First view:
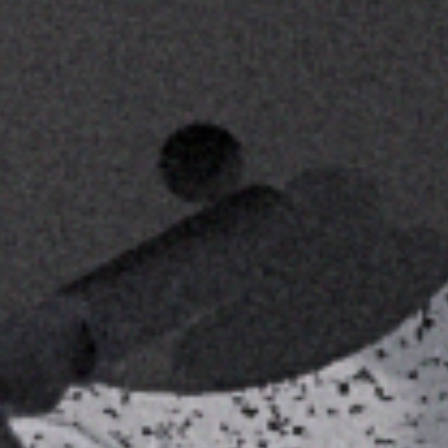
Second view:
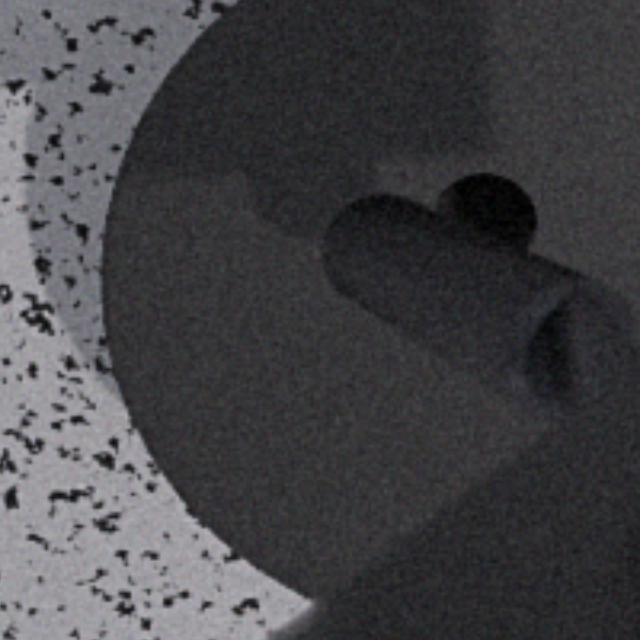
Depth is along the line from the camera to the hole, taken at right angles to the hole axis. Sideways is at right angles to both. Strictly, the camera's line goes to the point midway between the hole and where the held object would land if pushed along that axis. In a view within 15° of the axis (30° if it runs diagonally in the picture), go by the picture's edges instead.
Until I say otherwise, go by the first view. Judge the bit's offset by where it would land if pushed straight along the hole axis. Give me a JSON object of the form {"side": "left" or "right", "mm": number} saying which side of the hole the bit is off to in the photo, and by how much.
{"side": "right", "mm": 6.9}
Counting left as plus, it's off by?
-6.9 mm
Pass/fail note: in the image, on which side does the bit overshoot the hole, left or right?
Right
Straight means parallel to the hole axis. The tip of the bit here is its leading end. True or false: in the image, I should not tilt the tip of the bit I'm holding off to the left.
False
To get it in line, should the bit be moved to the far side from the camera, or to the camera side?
To the camera side, 2.1 mm.
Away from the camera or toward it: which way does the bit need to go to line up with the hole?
toward
